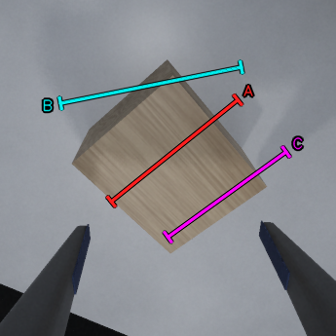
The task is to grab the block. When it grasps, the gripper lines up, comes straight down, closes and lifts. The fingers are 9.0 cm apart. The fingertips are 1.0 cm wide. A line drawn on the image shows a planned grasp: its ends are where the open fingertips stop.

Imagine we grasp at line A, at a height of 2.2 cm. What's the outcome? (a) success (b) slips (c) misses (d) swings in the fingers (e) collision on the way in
a
